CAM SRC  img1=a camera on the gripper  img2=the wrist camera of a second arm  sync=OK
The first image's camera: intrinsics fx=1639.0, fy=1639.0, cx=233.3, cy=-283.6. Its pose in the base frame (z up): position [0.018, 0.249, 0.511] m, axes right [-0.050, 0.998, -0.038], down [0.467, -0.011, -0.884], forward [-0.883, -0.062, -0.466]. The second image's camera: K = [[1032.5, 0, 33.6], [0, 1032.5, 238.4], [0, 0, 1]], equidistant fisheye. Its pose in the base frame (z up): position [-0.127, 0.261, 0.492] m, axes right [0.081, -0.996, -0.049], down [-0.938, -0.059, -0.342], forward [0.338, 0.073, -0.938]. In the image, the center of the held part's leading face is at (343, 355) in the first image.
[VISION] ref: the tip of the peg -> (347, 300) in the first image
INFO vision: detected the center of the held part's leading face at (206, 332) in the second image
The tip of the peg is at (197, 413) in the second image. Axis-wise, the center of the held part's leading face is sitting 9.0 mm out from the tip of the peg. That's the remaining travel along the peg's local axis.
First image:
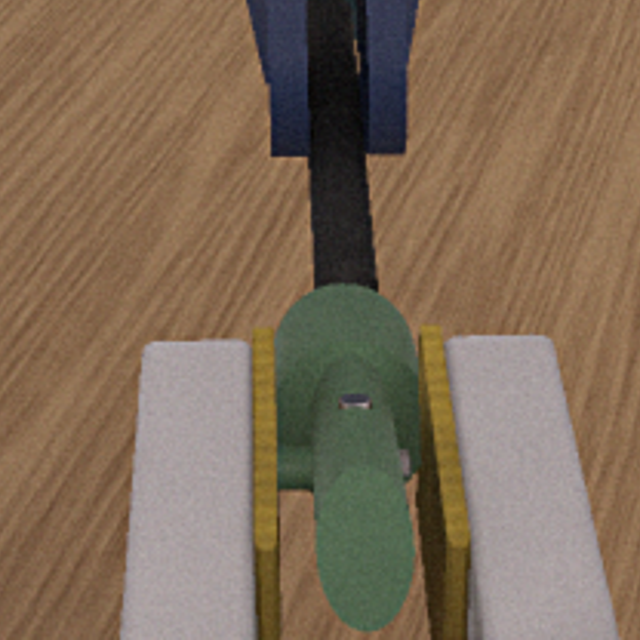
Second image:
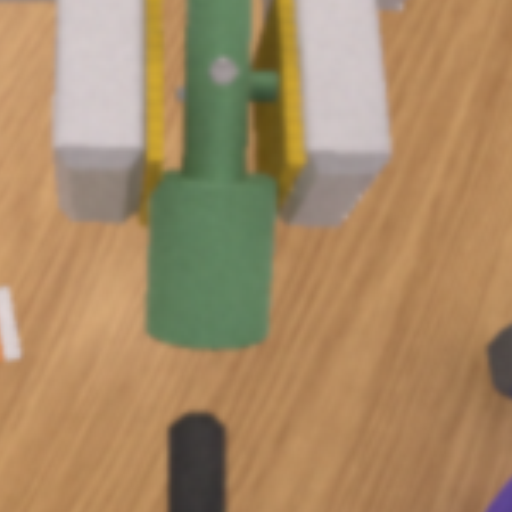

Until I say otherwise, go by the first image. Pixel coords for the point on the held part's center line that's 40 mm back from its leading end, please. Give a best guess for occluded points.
(363, 532)

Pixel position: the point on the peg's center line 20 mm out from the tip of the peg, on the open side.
(358, 461)

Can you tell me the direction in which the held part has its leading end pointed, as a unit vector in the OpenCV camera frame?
[0.03, 0.06, 1.00]

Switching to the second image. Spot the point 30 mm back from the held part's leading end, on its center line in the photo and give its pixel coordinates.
(217, 66)

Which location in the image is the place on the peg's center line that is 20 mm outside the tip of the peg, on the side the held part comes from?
(197, 245)

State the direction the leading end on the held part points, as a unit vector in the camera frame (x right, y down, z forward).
[-0.01, 0.98, 0.19]

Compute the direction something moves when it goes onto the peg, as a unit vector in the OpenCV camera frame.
[-0.04, 0.95, -0.30]

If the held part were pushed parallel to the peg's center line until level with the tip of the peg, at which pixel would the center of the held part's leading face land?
(206, 411)

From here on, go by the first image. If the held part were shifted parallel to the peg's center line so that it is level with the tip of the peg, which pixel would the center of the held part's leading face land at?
(339, 287)

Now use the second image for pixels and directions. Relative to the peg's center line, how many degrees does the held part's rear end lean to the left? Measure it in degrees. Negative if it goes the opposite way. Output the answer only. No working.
-3

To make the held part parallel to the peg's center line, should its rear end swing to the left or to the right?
left

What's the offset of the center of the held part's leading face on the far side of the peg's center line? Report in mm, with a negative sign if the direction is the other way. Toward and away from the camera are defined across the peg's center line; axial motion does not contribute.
-1.7

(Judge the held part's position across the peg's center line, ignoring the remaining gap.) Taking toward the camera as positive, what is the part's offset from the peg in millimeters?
1.7 mm

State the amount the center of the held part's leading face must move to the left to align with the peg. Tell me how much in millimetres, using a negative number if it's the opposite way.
1.0

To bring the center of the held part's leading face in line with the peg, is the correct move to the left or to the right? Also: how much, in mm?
left, 1.0 mm

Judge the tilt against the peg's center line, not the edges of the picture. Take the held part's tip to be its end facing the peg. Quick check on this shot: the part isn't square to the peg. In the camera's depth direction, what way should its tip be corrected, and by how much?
Toward the camera, 29°

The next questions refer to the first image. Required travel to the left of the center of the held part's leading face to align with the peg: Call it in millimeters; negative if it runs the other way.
-0.7
